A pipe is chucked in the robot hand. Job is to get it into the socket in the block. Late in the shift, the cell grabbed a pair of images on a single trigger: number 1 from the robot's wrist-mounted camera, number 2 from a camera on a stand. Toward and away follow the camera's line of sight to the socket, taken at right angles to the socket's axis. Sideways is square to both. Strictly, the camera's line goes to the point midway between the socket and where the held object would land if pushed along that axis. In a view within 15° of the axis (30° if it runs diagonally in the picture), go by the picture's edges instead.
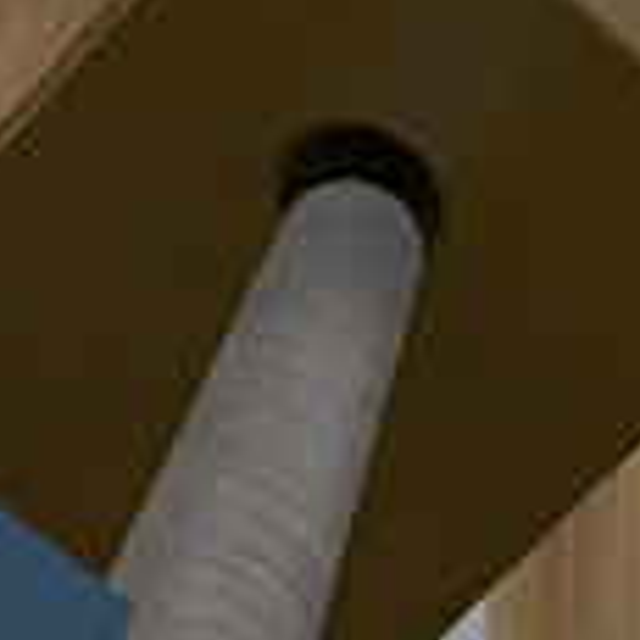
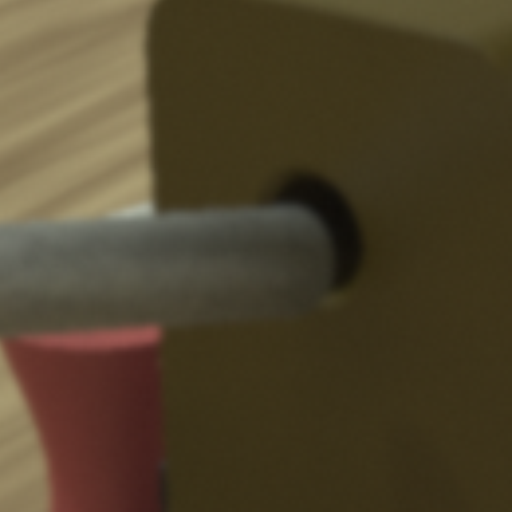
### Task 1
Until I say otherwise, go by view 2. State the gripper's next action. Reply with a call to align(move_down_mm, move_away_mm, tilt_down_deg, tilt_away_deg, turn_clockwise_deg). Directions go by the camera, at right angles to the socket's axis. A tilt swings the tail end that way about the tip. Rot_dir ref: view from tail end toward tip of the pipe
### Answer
align(-1.3, 0.7, 12, 4, 0)
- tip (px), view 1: (350, 252)
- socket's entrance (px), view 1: (355, 208)
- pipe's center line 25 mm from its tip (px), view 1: (311, 356)
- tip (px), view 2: (293, 261)
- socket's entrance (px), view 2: (309, 237)
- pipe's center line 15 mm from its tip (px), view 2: (159, 270)
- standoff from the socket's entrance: 3.3 mm
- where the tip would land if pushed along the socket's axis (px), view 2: (321, 249)
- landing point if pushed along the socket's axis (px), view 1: (362, 230)
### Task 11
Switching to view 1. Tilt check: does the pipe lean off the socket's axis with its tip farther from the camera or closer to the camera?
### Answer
farther
